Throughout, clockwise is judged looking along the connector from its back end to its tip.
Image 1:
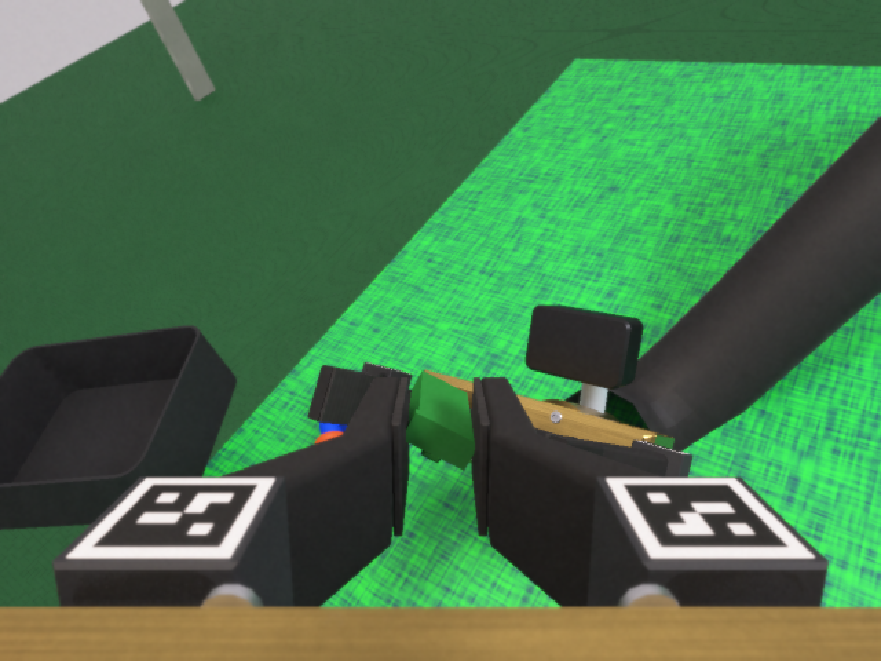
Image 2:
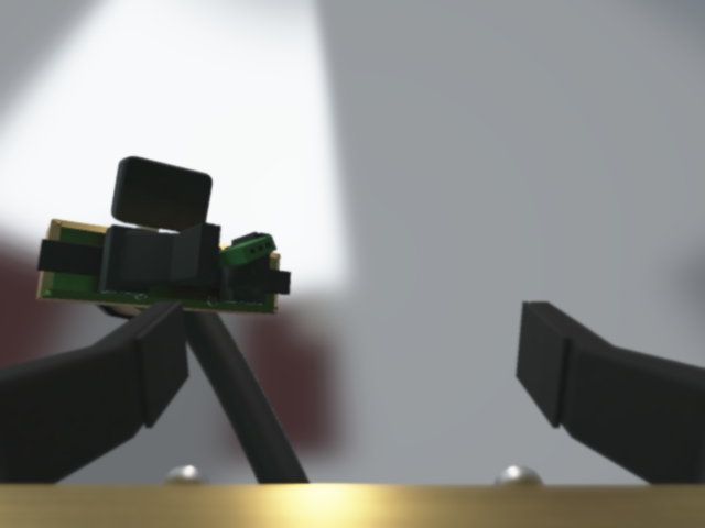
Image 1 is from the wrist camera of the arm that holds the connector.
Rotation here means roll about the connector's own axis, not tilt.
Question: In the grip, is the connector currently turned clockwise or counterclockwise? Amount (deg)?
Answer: Clockwise, 28.2°

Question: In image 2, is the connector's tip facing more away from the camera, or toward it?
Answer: Toward
